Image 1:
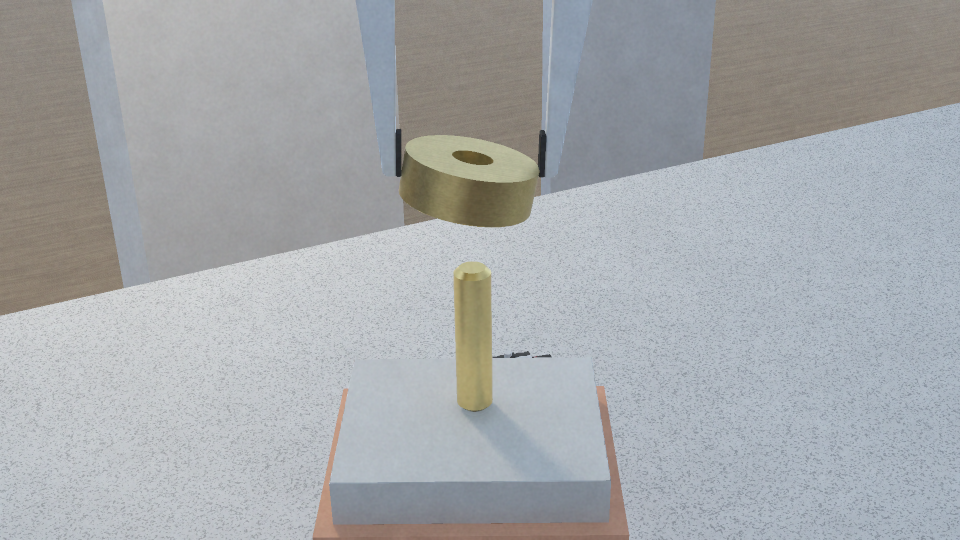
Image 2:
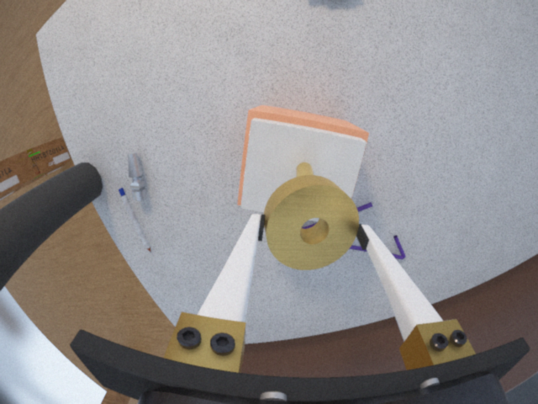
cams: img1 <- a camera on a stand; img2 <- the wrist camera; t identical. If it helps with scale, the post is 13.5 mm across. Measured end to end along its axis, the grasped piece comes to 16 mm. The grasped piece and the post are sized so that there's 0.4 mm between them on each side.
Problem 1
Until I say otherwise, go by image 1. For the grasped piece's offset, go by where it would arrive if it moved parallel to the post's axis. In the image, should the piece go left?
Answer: No
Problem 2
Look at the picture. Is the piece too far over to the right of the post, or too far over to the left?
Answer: left
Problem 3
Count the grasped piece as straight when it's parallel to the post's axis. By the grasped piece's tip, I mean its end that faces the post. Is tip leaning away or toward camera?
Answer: toward
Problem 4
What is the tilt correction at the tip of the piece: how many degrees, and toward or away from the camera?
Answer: 4° away from the camera
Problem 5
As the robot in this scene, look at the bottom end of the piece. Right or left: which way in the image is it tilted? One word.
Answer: left
